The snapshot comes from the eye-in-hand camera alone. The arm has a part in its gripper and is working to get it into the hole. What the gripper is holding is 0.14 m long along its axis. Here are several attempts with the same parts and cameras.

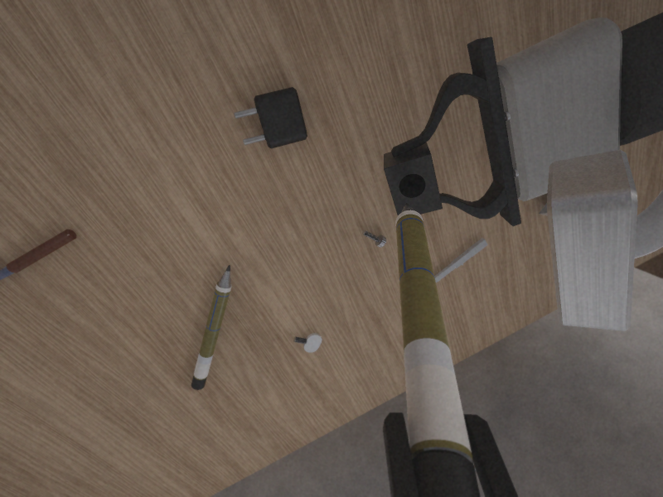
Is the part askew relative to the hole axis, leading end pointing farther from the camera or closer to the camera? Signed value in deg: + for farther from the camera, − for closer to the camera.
-1

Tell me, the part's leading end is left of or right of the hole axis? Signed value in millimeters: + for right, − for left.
-4

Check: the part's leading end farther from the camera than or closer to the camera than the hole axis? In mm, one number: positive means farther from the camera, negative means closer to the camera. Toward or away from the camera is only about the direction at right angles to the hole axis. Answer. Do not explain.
3

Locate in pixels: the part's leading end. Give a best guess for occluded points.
(406, 203)

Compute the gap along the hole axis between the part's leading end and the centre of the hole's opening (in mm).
16

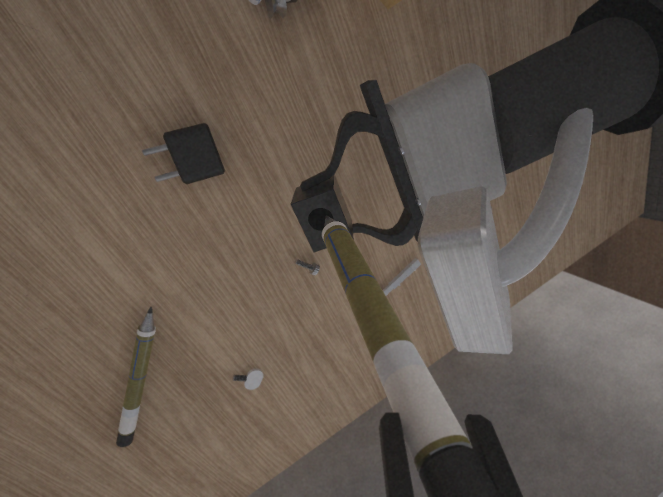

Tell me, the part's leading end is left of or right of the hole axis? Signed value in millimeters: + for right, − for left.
3

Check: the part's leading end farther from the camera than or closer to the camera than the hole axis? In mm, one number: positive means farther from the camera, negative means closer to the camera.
-6

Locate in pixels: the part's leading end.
(326, 216)

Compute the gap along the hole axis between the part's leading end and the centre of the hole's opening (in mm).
7

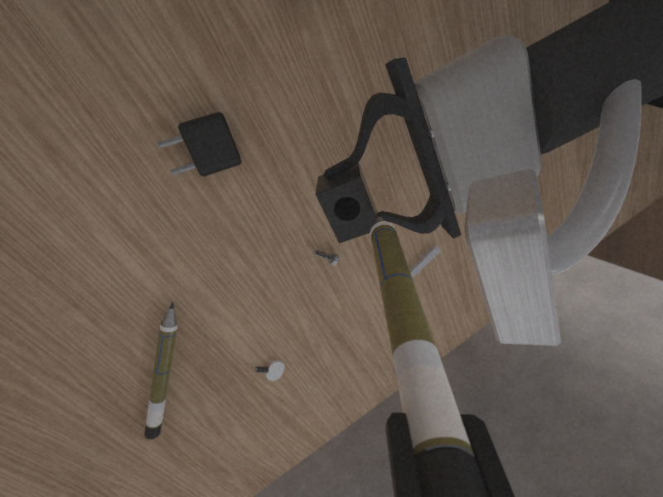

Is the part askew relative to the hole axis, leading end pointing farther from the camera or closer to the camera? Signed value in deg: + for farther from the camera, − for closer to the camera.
2

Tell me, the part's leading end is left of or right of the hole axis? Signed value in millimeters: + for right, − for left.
17

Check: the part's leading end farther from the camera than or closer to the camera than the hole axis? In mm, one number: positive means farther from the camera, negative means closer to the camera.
7

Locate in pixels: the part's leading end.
(378, 216)

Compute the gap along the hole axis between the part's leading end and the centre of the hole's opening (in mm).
1

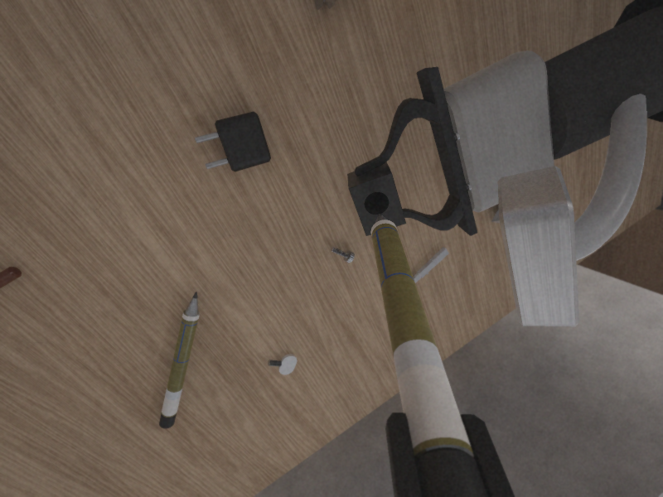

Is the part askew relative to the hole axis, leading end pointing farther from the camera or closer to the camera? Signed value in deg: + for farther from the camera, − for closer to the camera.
0

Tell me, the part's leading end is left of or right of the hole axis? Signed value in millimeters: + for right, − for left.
0

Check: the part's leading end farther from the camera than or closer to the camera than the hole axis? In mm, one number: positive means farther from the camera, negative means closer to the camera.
0

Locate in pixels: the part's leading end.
(379, 214)

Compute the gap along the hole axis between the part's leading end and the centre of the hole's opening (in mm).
16

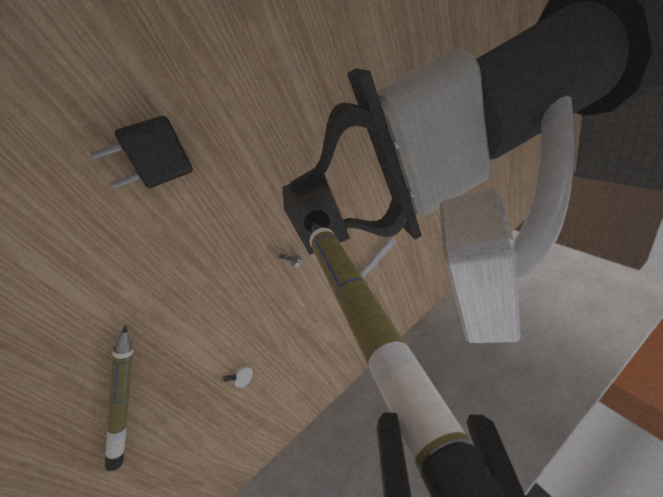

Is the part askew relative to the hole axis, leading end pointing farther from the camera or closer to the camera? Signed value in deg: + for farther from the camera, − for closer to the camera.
6

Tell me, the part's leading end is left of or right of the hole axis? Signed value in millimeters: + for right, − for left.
-2

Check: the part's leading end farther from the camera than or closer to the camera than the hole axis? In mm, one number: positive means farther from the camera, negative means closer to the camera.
0

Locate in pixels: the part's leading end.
(313, 223)

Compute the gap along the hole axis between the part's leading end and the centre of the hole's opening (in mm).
0

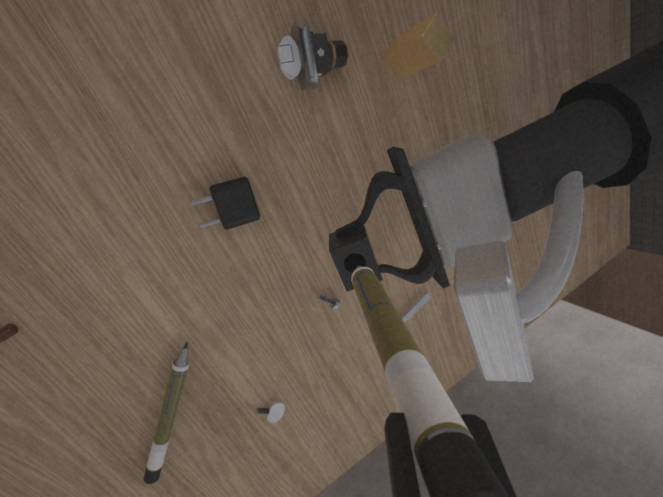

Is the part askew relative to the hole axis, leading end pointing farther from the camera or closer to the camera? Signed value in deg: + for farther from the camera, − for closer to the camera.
10

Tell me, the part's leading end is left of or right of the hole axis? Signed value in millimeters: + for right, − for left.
2

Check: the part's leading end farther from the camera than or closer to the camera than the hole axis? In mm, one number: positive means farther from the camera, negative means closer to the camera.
-8

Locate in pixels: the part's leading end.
(357, 266)

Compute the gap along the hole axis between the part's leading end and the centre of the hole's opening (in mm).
18

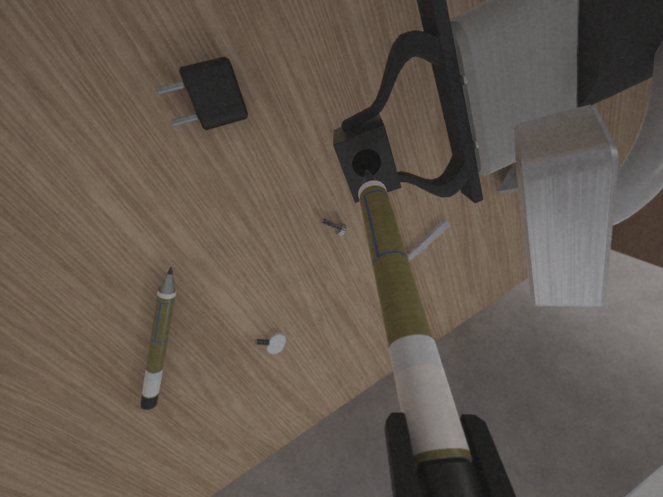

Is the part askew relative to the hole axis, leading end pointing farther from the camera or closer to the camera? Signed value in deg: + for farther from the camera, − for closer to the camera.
-9

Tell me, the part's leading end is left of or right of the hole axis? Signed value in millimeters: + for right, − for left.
-1

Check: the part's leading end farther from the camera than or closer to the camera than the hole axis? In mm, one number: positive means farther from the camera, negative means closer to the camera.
2

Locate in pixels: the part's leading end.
(366, 170)

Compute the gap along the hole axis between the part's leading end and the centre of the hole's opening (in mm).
4

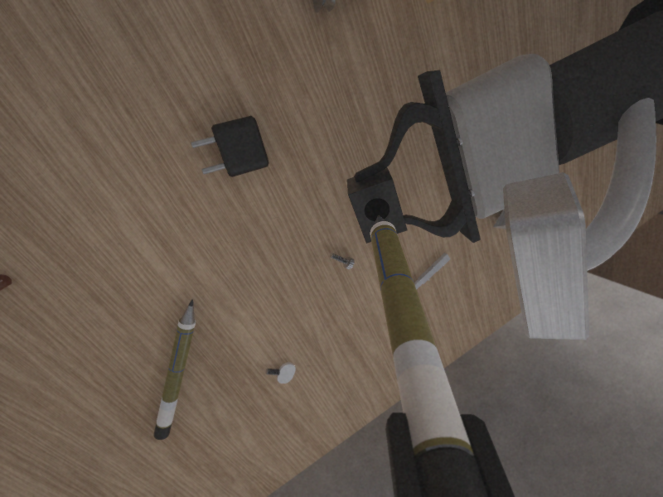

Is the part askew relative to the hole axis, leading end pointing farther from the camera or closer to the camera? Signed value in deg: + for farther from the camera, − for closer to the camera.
0

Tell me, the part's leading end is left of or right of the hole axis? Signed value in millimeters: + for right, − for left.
0

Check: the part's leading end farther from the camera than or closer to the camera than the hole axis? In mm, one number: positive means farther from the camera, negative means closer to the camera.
0

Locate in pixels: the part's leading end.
(378, 216)

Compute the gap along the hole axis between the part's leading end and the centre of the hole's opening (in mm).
9
